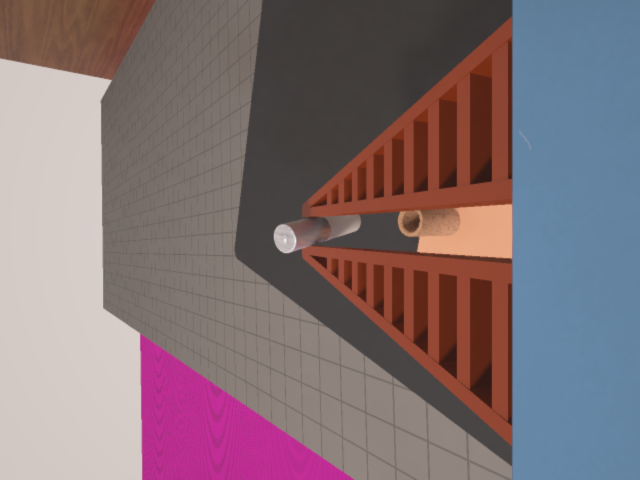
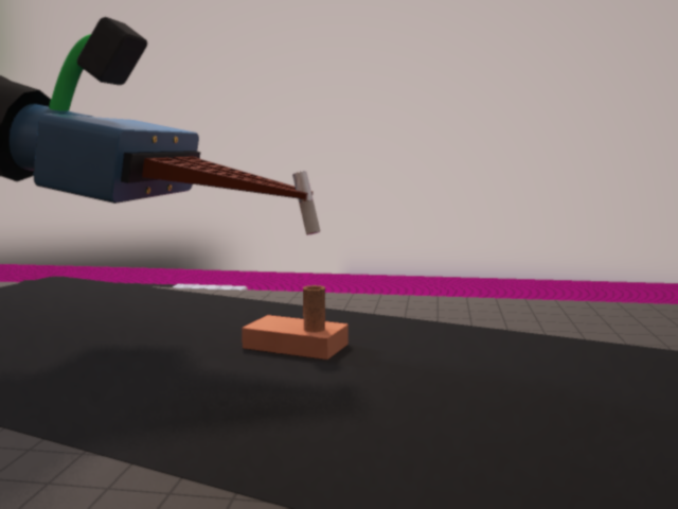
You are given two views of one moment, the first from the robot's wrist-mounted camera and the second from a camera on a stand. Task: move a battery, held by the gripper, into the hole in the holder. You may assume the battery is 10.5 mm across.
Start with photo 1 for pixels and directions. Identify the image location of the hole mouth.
(409,220)

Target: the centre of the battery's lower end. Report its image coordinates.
(351,220)

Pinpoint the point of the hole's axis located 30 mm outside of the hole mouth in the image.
(365,220)

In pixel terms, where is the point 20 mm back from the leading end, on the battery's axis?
(324,227)

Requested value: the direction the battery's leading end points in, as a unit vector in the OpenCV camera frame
[0.61, -0.17, 0.77]

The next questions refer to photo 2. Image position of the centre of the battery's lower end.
(313,233)

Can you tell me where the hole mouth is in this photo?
(314,287)

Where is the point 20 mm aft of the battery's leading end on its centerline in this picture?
(307,205)

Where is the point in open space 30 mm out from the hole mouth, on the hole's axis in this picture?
(313,245)

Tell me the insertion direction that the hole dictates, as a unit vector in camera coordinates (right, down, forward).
[0.00, 0.99, 0.16]

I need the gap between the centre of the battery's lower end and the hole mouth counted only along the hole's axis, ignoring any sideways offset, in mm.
38.8

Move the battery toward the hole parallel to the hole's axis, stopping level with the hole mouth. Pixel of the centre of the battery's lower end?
(313,287)

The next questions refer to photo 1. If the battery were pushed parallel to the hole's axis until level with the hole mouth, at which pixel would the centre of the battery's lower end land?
(410,220)

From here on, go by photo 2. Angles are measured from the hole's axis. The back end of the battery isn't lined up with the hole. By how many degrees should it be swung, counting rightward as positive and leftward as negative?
+13°

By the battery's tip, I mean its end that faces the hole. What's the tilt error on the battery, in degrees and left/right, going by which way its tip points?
13° right

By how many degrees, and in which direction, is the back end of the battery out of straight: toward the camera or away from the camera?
13°, away from the camera

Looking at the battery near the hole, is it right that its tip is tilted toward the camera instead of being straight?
Yes
